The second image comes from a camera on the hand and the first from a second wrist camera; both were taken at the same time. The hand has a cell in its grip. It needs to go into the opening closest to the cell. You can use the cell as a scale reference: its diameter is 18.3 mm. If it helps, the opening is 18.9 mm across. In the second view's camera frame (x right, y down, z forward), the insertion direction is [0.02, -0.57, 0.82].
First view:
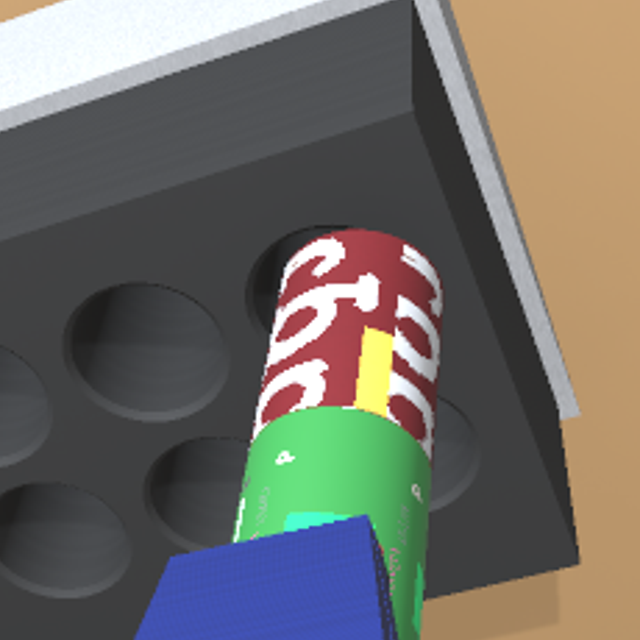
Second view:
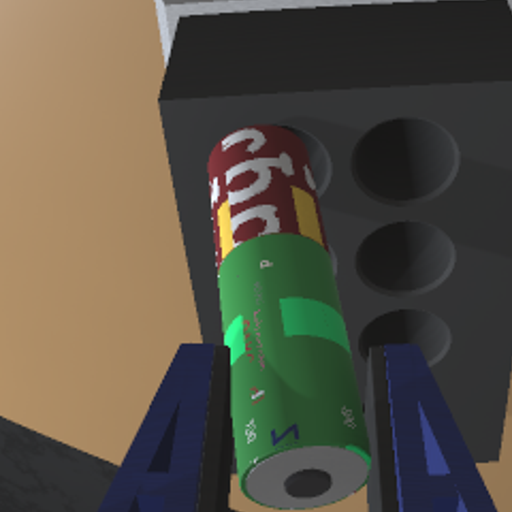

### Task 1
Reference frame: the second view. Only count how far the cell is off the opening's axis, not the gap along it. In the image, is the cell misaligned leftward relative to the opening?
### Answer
Yes

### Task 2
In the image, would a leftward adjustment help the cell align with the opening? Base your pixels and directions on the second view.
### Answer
No

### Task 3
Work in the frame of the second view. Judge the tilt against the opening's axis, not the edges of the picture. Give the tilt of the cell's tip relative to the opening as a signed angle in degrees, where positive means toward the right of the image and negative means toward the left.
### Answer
-8.1°

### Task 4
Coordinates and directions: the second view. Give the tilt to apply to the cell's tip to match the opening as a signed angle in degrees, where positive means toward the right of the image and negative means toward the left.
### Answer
+8.1°

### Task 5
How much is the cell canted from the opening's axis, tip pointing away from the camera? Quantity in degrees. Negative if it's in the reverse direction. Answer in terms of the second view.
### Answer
-5.5

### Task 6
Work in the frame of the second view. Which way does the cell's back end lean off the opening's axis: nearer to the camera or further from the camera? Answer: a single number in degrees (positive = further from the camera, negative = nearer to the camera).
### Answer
5.5

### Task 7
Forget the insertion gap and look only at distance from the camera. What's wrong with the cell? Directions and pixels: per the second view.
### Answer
Too close to the camera.

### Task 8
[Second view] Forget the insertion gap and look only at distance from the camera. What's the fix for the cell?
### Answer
Move it away from the camera.
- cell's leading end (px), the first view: x=362, y=290
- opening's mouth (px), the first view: x=332, y=300
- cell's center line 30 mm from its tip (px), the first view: x=336, y=492
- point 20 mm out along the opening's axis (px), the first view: x=324, y=403
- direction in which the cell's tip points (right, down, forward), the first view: [0.12, -0.67, 0.73]
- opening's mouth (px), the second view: x=277, y=170
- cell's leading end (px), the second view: x=258, y=163
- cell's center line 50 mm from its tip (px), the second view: x=293, y=390
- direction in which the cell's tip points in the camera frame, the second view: [-0.12, -0.65, 0.75]
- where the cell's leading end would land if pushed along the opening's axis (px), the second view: x=259, y=149
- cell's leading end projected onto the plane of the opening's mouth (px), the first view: x=363, y=269

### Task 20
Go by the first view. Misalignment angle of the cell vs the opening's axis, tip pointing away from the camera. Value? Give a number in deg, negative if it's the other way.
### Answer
-9.3

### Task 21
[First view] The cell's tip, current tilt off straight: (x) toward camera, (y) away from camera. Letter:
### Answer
x
